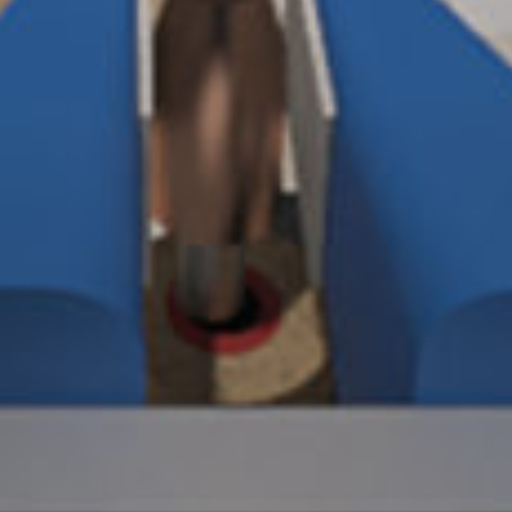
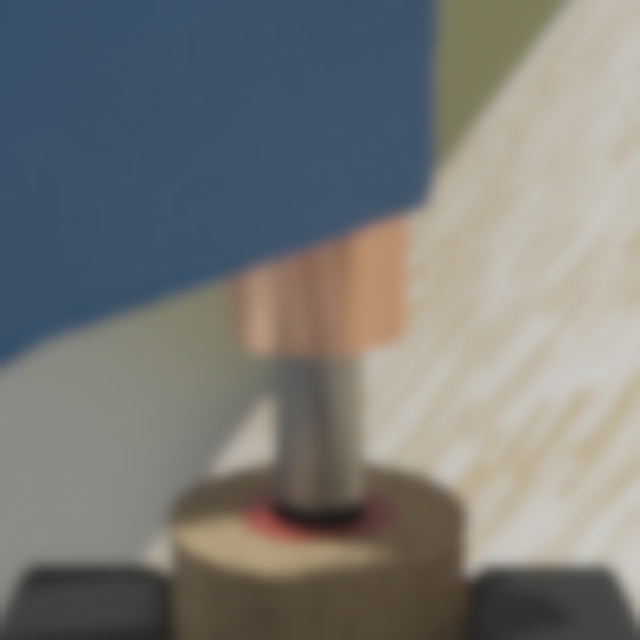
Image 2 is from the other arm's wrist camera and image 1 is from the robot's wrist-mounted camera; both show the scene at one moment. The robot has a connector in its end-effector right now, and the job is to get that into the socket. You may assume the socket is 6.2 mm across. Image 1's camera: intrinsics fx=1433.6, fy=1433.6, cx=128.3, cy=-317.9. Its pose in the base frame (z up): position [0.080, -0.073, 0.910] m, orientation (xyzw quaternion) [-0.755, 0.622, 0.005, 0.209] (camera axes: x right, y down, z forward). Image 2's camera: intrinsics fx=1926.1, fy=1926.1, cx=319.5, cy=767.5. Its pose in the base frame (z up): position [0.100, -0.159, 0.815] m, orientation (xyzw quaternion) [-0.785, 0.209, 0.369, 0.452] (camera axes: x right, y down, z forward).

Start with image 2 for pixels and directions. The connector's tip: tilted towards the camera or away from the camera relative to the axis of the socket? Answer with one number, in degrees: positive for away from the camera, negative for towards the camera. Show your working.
If it were straight, the connector would be seen about 68° from end-on
It's seen about 68° from end-on
Its tail end leans 68 - 68 = 0°
Final answer: 0

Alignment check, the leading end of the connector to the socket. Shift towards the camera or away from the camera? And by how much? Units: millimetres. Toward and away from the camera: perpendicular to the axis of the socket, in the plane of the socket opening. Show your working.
Image 2: tip at x=318, y=503, socket at x=318, y=513
Image 1: tip at x=209, y=300, socket at x=223, y=306
Let g be the gap along the axis, d the offset away from image 2's camera, and s the offset to the right in image 2
s ≈ 0.0 mm
In image 2 it looks 0.6 mm out along the axis: 0.92 g + 0.39 d = 0.6
In image 1 it looks -1.2 mm across the axis (right is positive): -0.97 d + 0.26 s = -1.2
Solving: g = 0.1 mm, d = 1.2 mm
Final answer: towards, 1.2 mm
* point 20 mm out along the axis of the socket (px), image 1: x=230, y=108
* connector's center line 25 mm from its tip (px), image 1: x=217, y=49
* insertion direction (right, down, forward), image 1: [0.00, 0.92, 0.40]
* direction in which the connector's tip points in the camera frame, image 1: [0.00, 0.92, 0.40]
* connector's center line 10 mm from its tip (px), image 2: x=317, y=344
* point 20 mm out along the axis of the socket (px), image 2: x=315, y=179
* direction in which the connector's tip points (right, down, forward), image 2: [0.01, 0.86, 0.50]
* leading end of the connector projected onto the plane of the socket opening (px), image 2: x=318, y=505
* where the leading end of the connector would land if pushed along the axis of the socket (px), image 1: x=209, y=301
